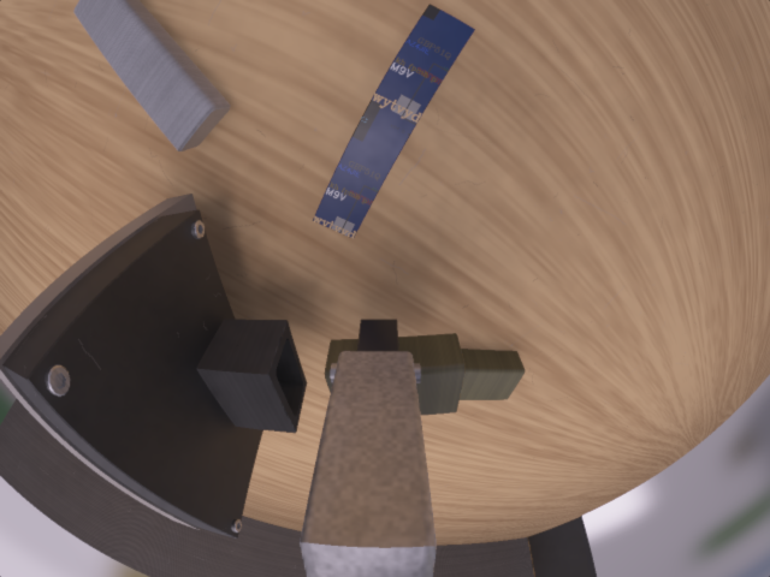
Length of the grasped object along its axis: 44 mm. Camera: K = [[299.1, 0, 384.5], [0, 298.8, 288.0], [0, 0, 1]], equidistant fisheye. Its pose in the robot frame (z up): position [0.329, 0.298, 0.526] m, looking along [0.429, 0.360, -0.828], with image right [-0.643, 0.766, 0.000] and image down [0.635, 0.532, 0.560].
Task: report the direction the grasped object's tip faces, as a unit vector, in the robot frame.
[0.69, -0.72, 0.00]
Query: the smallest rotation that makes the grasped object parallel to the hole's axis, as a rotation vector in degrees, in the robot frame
[0, 0, -2]
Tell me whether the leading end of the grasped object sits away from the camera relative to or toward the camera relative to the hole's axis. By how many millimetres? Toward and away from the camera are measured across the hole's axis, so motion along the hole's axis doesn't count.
0.1 mm toward
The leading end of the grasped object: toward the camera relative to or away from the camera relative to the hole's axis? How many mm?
0.1 mm toward
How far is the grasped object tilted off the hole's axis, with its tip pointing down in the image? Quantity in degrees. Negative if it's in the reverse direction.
1.4
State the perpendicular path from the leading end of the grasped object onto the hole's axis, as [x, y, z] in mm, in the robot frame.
[0.1, 0.1, 0.0]
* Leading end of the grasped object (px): (334, 380)
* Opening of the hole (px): (291, 379)
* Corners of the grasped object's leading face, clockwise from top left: (330, 336), (343, 384), (339, 420), (323, 374)
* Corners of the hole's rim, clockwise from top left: (287, 335), (304, 384), (296, 419), (274, 373)
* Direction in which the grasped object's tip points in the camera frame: [-1.00, 0.06, 0.04]
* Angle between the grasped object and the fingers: 90.1 degrees
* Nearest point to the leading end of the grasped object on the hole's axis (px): (335, 380)
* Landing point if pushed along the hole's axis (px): (291, 379)
